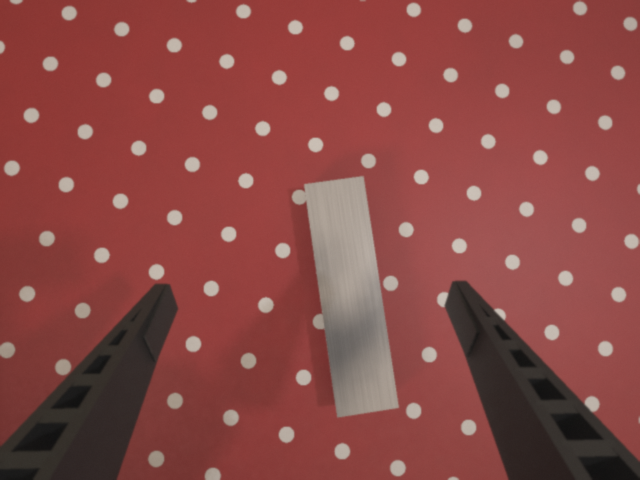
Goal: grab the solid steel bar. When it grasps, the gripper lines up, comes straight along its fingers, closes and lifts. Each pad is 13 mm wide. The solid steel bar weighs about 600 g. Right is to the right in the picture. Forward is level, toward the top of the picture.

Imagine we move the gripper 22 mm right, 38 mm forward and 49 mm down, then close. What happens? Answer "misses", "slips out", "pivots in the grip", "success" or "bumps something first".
misses

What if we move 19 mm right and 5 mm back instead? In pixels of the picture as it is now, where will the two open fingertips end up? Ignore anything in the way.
(227, 309) and (499, 306)

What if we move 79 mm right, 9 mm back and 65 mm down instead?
(366, 300) and (543, 298)

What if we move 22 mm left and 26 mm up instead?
(58, 306) and (408, 302)

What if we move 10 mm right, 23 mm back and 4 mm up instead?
(196, 363) and (481, 359)

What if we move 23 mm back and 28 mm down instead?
(198, 342) and (424, 339)

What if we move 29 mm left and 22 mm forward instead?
(95, 233) and (368, 232)

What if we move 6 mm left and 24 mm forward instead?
(159, 228) and (429, 227)

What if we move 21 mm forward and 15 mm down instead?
(190, 241) and (432, 239)
